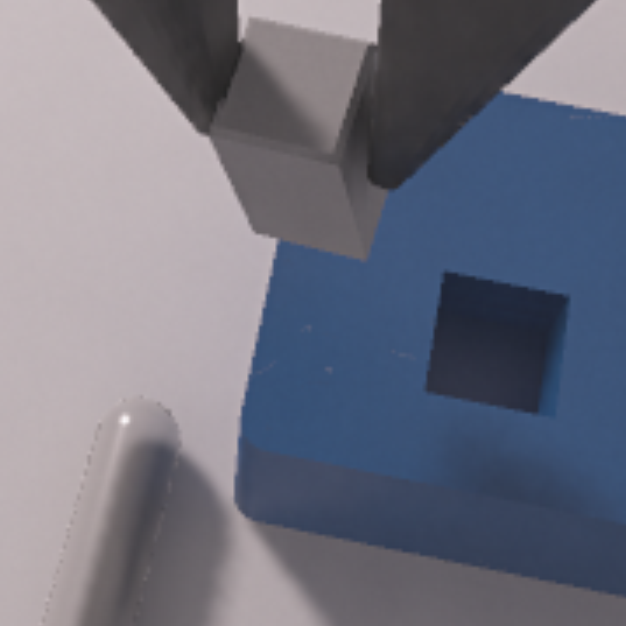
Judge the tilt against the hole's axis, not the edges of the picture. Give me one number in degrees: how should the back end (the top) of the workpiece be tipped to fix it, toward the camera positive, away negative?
-6.7°
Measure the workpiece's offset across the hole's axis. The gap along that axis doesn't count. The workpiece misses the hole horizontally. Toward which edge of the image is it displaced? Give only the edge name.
left
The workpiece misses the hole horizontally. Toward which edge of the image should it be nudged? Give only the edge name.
right
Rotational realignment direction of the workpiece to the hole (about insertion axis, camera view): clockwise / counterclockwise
counterclockwise
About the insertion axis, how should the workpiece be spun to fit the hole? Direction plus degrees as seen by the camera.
CCW 6.7°
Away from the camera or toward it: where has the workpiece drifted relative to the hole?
Away from it
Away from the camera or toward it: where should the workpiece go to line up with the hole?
Toward it
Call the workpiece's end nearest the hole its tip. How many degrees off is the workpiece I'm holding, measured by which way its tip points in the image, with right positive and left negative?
9.6°
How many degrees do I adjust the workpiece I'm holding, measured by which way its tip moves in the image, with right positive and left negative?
-9.6°
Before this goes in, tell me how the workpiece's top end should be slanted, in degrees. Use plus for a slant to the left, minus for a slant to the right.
-9.6°
